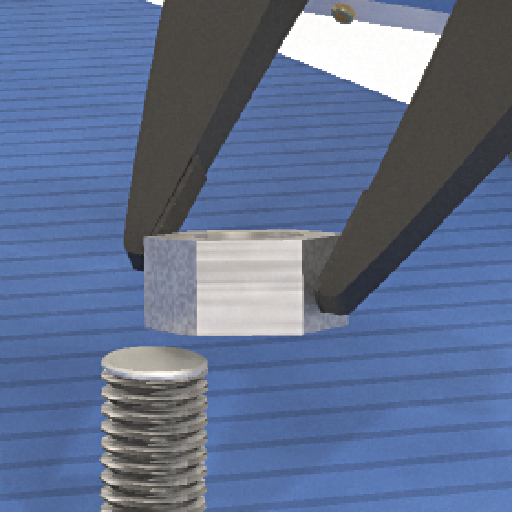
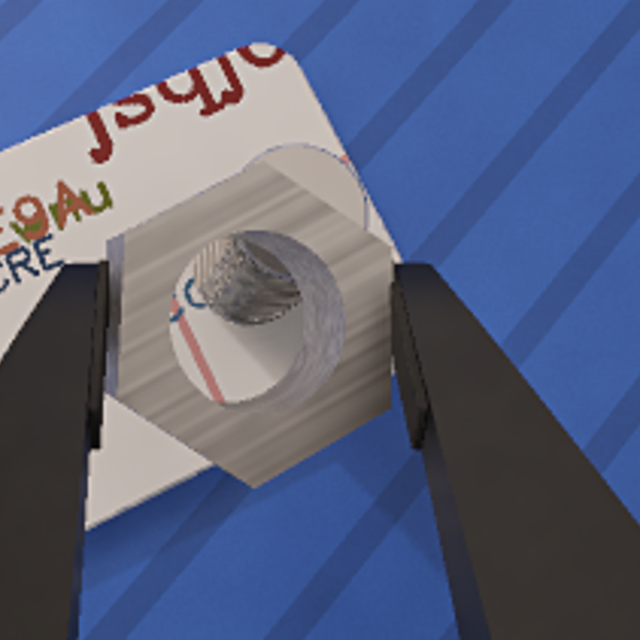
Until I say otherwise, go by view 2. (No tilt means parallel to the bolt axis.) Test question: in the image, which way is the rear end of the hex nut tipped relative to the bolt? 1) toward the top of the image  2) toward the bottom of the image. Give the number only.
2
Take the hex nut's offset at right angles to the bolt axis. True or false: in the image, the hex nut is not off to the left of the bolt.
False
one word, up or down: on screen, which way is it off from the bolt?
down
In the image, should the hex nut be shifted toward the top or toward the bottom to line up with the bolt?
Toward the top
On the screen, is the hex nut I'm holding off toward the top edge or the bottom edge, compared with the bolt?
bottom
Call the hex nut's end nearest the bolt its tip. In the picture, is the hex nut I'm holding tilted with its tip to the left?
Yes
